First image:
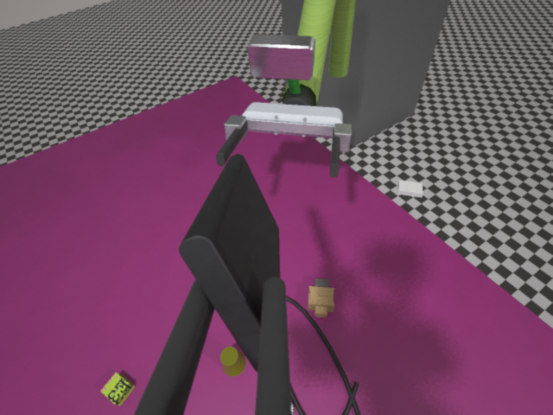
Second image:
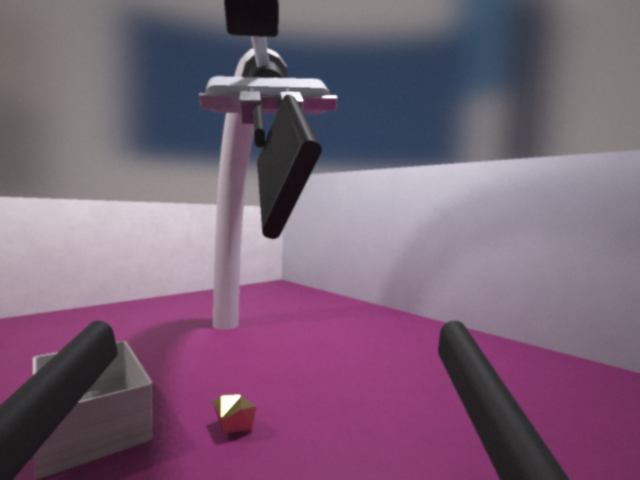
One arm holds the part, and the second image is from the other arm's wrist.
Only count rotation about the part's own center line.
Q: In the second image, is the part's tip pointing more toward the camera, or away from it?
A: Toward
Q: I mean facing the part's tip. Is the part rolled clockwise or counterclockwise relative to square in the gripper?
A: Clockwise
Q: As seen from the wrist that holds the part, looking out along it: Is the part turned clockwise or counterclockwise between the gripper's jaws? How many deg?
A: Counterclockwise, 23.6°
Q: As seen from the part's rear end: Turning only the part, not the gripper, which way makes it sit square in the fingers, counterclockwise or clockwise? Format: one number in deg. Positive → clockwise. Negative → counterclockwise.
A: 23.6
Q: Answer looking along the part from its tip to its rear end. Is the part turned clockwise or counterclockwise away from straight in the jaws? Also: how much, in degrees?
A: Clockwise, 23.6°
